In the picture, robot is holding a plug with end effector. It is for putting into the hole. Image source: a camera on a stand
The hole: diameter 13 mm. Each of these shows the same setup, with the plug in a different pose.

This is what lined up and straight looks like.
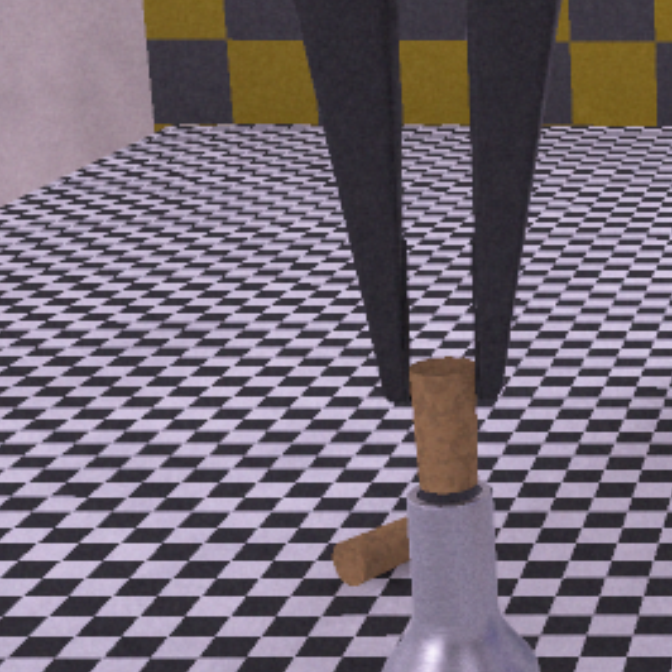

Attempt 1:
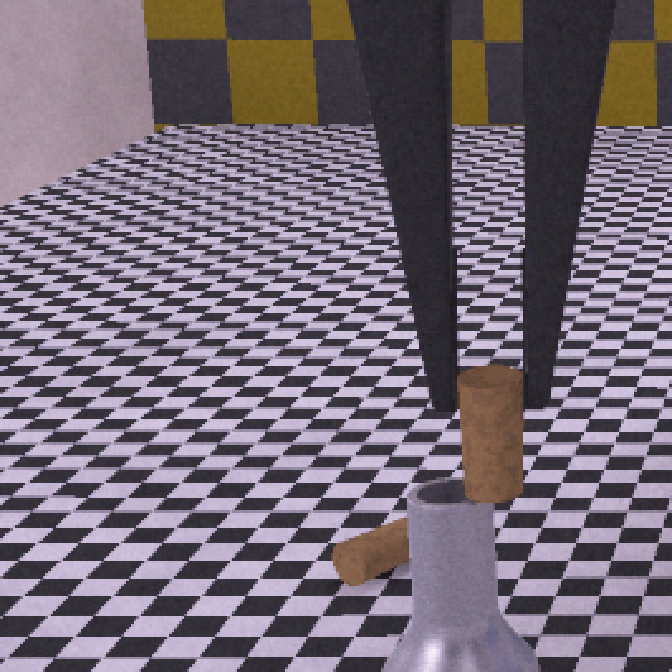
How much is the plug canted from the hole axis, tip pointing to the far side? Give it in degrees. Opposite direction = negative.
3
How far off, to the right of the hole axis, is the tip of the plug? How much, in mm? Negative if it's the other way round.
8.8
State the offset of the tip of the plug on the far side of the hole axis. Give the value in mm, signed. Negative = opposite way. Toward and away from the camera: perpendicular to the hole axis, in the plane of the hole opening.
-2.7

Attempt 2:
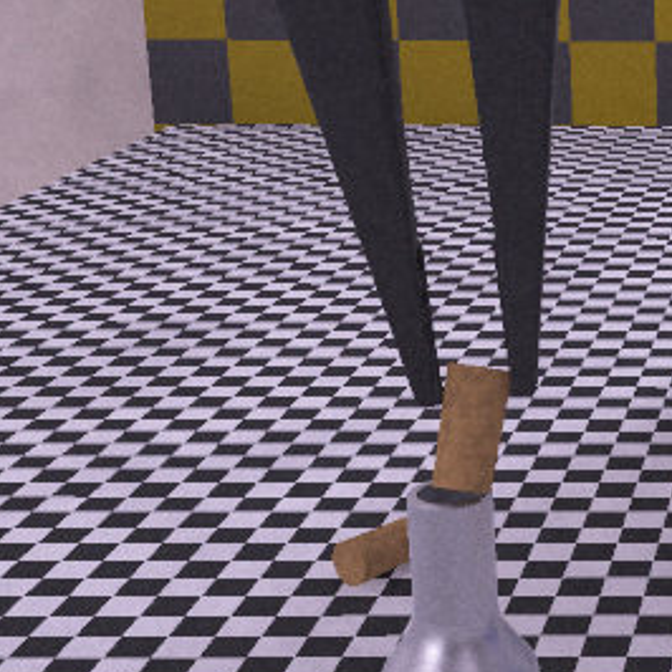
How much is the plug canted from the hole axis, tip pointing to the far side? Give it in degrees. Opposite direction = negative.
-18
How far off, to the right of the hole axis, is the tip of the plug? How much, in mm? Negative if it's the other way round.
2.3
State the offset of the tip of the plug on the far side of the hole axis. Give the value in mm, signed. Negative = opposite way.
-4.9

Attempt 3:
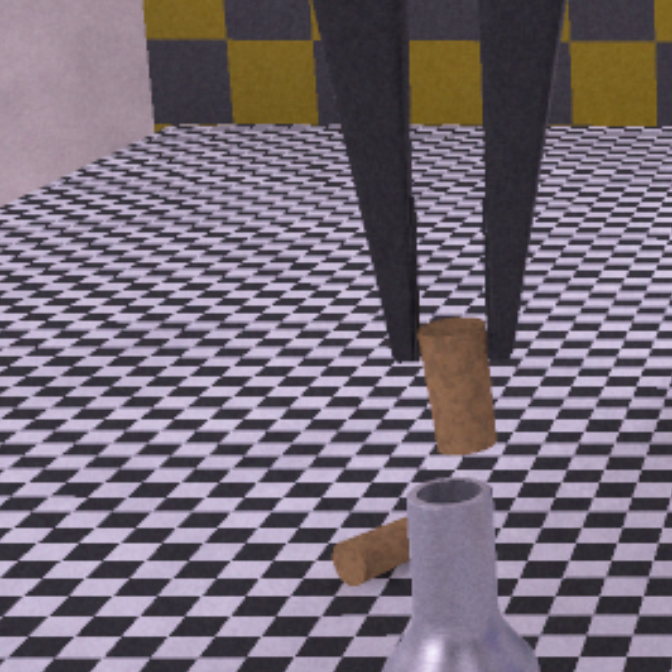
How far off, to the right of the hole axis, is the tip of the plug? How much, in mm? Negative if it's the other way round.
4.0
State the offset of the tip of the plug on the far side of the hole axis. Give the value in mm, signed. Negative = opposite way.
-4.6
